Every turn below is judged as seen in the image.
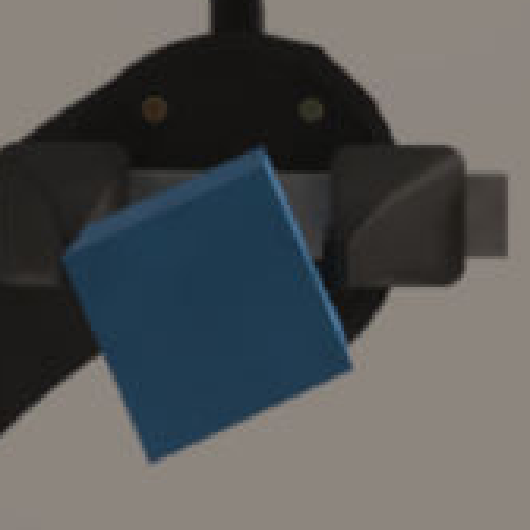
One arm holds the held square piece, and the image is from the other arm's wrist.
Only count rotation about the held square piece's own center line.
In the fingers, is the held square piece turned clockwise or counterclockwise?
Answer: counterclockwise

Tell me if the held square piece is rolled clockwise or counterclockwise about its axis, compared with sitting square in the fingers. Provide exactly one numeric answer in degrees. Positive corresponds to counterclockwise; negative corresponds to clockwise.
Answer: 25

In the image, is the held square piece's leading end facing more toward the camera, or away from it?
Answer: toward
